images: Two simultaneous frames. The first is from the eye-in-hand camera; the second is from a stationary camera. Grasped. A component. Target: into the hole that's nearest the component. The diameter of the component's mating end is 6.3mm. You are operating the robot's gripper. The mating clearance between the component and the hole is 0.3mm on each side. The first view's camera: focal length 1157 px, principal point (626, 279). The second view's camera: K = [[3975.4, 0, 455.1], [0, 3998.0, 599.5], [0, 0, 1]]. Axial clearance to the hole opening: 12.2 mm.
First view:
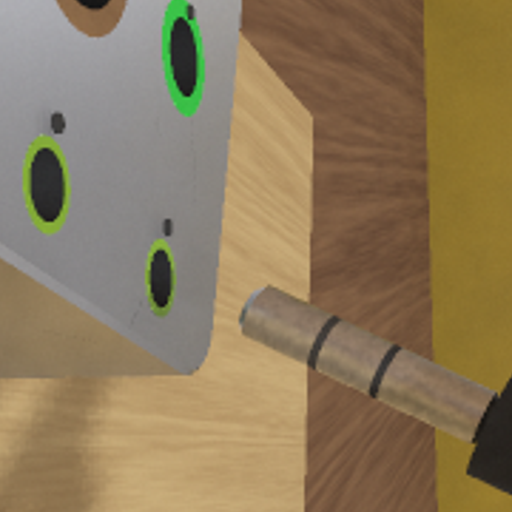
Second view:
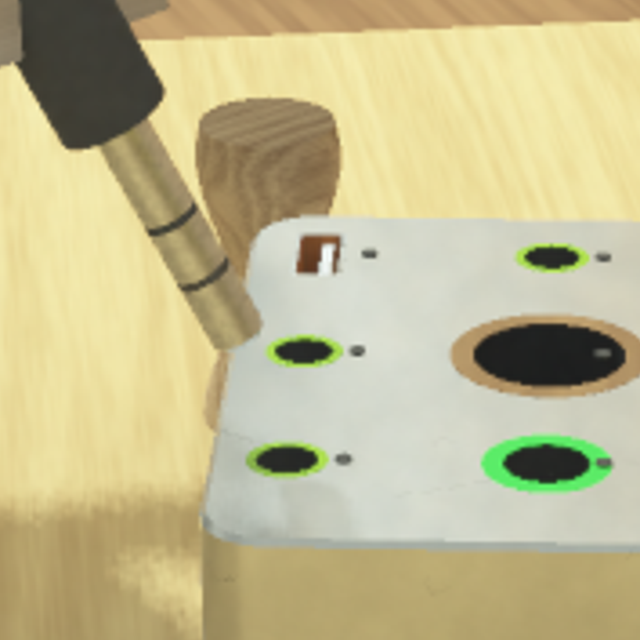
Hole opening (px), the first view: (160, 278)
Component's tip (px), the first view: (250, 307)
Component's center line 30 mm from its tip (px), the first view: (492, 422)
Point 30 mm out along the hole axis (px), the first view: (418, 274)
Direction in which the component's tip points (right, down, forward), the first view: [-0.91, -0.42, 0.04]
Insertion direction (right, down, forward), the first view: [-1.00, 0.01, -0.02]
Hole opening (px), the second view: (287, 459)
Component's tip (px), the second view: (242, 340)
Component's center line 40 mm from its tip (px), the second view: (68, 38)
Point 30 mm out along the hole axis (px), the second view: (282, 207)
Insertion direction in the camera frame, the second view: [0.00, 0.88, 0.47]
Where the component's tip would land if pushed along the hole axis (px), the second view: (244, 440)
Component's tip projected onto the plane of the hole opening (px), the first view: (140, 308)

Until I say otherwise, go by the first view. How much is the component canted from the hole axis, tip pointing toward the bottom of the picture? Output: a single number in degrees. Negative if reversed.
-26

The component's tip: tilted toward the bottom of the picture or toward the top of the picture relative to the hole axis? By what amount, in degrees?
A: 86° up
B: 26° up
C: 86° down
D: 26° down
B

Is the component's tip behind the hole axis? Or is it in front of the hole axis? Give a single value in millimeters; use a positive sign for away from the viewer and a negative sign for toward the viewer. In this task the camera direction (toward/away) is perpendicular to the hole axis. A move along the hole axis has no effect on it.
-6.1
